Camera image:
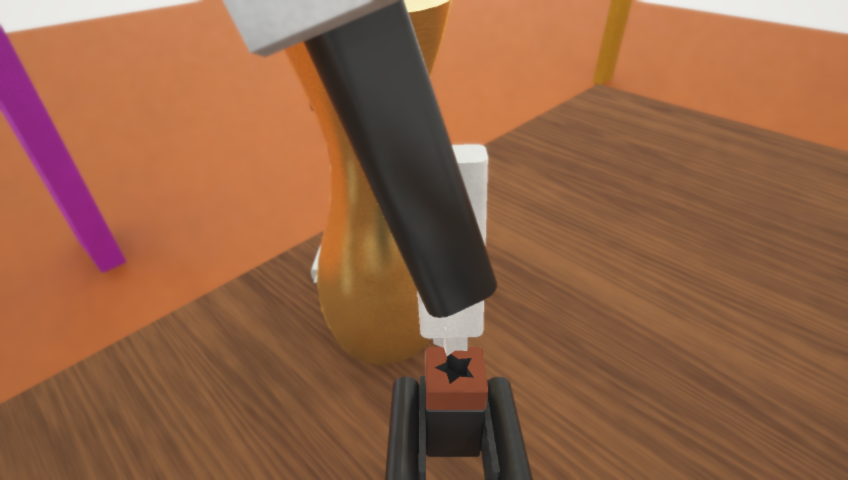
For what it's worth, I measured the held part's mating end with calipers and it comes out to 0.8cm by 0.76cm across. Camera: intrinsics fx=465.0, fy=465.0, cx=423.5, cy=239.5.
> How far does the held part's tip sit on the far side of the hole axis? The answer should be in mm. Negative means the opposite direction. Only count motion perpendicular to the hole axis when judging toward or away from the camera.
-2
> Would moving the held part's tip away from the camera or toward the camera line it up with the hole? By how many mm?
Away, 2 mm
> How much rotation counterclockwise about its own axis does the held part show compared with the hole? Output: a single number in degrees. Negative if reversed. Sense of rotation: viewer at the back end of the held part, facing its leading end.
-1
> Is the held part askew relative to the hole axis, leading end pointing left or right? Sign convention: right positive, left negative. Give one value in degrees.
3
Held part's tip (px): [451, 343]
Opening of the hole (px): [455, 367]
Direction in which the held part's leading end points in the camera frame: [0.05, 0.83, 0.55]
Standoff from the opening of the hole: 10 mm
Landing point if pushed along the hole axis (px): [450, 373]
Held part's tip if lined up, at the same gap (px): [457, 337]
